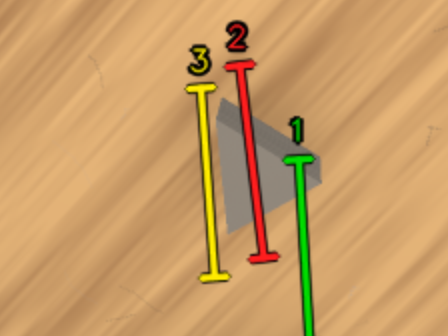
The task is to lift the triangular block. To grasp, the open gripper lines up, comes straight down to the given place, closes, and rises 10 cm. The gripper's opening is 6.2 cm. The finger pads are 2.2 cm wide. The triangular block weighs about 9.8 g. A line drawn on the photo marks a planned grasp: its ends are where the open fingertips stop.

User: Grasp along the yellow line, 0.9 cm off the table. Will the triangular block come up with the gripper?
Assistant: Yes
